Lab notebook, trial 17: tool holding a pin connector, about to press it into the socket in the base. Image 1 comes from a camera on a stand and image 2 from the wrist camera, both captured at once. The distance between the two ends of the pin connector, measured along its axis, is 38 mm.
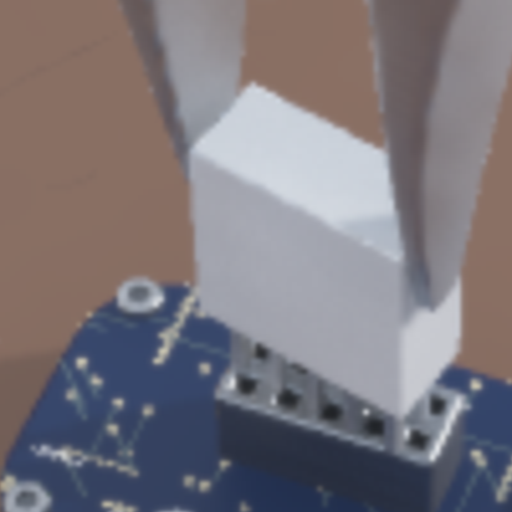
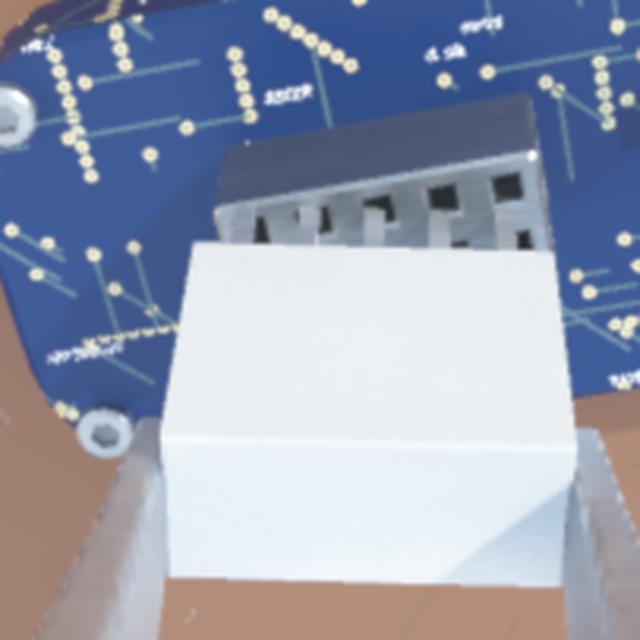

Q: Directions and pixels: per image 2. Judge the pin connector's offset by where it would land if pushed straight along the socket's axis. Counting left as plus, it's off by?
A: 0.9 mm
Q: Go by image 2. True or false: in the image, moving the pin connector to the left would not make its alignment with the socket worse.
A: False
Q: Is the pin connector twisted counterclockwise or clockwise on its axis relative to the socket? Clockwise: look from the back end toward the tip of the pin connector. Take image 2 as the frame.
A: Clockwise
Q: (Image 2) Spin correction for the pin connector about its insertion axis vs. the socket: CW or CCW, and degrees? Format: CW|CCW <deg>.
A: CCW 12.5
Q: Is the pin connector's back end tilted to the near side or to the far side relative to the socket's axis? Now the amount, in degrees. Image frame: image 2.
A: 0.0°
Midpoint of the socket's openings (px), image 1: x=339, y=393
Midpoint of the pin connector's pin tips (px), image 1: x=330, y=391
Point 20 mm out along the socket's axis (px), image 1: x=337, y=279
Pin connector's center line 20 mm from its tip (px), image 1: x=327, y=277
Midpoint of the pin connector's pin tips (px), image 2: x=373, y=247
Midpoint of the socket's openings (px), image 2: x=385, y=241
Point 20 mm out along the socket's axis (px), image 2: x=383, y=370
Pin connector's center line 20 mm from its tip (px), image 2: x=370, y=376
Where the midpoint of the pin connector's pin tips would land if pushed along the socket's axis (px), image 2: x=373, y=246
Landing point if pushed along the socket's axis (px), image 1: x=330, y=392
